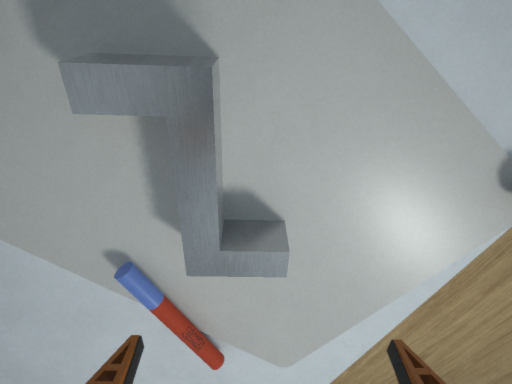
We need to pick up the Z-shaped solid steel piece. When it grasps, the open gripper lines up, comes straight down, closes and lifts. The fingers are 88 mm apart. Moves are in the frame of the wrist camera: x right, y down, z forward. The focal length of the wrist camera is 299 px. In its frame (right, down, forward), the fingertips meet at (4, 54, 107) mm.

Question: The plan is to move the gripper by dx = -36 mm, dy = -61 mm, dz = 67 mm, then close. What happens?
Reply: It's held firmly, and lifts cleanly.

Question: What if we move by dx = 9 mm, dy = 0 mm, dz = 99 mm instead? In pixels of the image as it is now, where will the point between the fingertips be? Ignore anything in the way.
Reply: (274, 270)

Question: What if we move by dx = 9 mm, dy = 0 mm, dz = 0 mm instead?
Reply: (292, 343)

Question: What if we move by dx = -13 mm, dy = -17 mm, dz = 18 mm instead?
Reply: (234, 279)

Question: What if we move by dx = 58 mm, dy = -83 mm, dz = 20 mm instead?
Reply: (402, 124)
